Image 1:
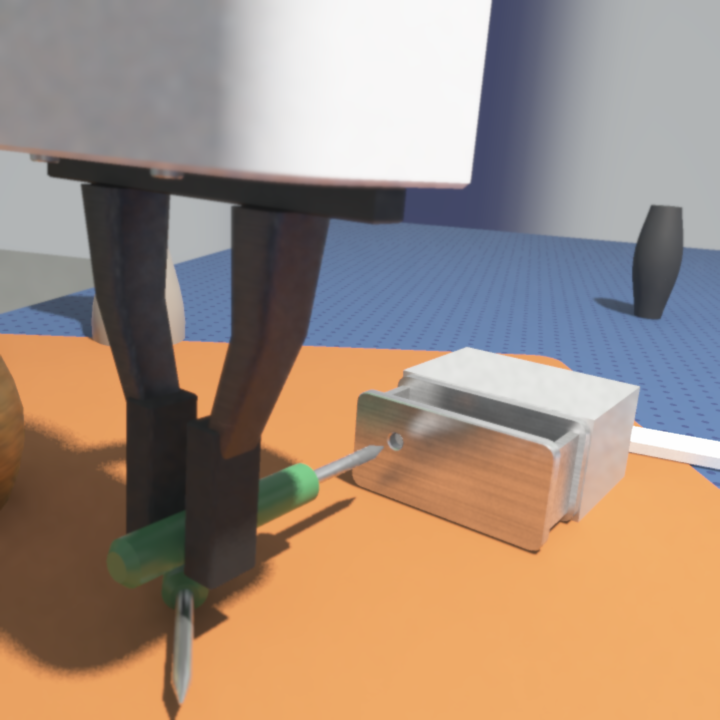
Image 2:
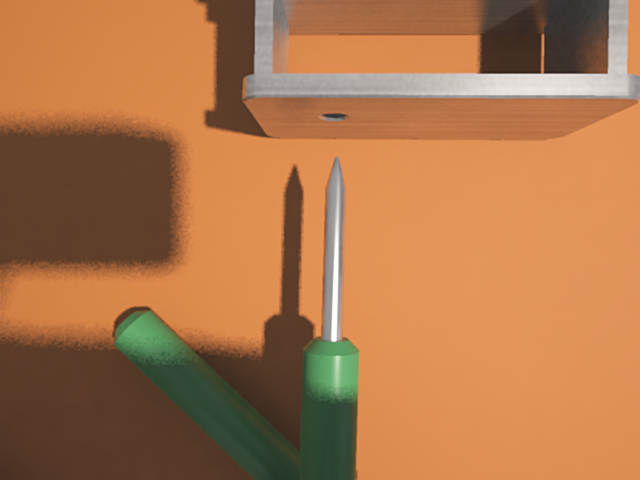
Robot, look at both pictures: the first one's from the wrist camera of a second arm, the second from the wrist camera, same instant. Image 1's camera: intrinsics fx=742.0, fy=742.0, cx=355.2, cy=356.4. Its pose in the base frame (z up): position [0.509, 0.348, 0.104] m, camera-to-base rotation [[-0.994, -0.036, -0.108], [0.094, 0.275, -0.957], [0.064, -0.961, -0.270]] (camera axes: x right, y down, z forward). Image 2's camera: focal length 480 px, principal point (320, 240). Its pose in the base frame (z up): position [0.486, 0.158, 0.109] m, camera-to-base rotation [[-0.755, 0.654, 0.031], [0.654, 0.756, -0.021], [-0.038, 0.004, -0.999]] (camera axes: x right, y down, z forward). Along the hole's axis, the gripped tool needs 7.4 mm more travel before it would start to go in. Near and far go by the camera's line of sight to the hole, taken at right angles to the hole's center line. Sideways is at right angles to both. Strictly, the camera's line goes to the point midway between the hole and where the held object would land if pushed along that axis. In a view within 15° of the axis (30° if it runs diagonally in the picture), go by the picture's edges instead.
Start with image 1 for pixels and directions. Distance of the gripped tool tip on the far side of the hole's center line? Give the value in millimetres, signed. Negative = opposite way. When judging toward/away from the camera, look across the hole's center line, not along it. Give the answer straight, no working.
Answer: -0.7
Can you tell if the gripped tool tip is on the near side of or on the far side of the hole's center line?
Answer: Near side
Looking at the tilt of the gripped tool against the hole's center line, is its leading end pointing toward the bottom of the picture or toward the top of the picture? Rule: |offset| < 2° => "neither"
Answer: neither
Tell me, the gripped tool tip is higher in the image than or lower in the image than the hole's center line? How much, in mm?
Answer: Higher, 0.1 mm
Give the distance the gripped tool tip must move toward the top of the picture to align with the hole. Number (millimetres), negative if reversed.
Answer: -0.1
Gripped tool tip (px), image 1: (383, 446)
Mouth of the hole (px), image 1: (395, 441)
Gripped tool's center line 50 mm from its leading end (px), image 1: (265, 500)
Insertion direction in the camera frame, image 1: [0.59, -0.18, 0.79]
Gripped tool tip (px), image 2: (336, 156)
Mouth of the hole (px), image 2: (334, 117)
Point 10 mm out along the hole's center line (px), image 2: (333, 171)
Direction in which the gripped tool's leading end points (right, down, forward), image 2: [0.03, -1.00, 0.01]
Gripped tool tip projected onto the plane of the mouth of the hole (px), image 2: (337, 116)
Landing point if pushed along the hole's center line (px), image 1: (396, 440)
